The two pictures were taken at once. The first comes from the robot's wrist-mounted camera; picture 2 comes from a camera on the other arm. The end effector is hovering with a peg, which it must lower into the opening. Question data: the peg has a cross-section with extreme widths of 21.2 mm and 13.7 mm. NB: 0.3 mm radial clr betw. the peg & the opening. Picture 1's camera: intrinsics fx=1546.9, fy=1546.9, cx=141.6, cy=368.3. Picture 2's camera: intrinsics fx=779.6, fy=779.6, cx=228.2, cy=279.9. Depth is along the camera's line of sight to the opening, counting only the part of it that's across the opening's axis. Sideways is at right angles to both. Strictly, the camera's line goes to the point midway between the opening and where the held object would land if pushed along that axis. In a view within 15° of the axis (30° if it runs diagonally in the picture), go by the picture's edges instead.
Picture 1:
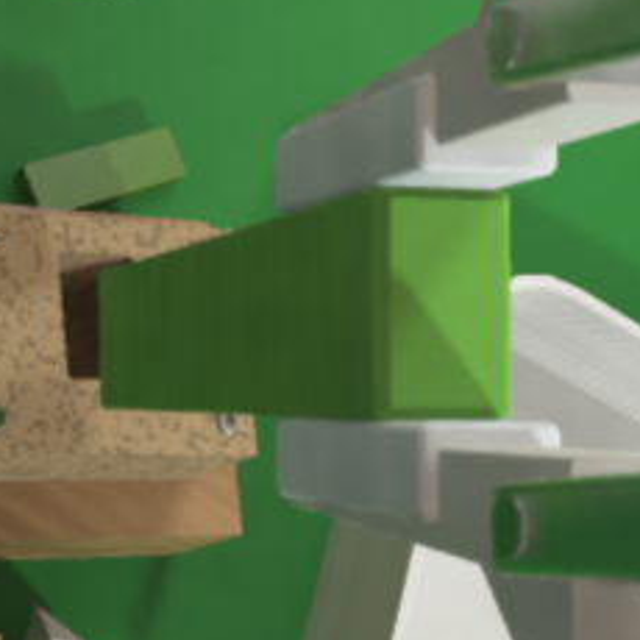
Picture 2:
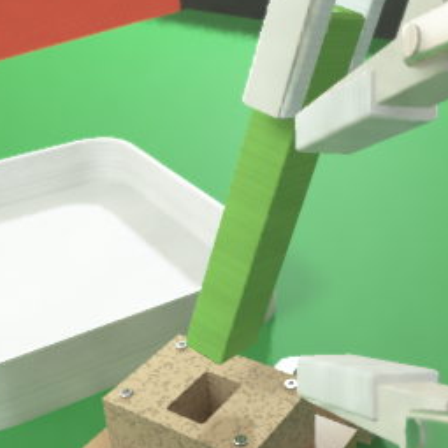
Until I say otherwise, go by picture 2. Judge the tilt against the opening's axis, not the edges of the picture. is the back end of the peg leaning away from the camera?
yes

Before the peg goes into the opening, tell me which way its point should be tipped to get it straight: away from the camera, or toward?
Away

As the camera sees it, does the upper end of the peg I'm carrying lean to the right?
Yes

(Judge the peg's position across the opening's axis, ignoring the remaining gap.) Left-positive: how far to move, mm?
6 mm

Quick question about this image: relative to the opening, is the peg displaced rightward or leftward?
It's displaced rightward.

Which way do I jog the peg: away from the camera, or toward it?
toward

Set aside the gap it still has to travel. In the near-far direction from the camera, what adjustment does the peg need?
Move it nearer the camera.

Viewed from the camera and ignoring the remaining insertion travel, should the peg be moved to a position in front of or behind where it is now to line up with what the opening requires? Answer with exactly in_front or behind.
in_front
